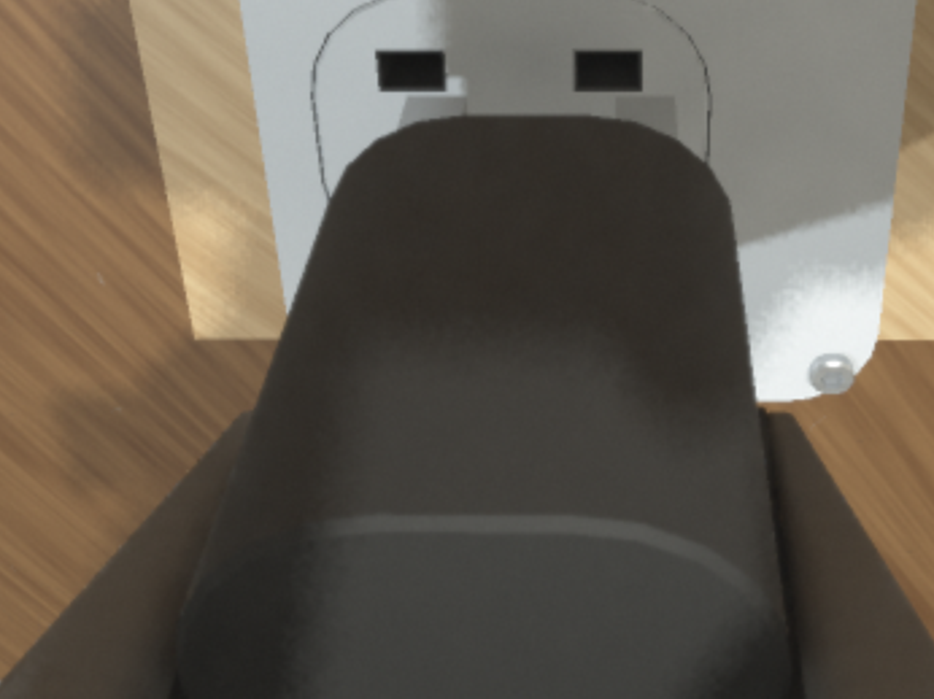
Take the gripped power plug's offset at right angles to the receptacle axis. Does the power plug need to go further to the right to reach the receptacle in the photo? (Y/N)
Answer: N
